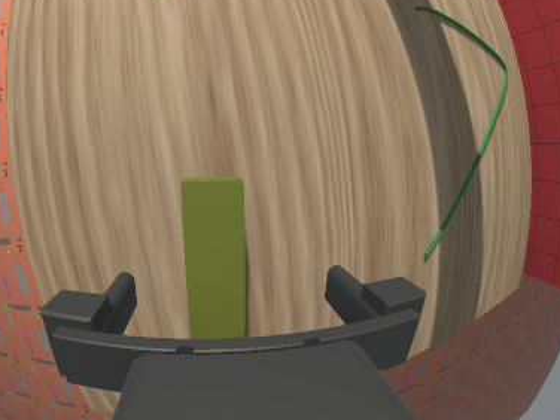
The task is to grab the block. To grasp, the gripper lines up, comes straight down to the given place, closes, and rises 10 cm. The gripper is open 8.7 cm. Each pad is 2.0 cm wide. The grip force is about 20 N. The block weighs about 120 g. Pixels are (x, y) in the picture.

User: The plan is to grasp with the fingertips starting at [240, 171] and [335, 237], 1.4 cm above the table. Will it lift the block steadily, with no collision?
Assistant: No
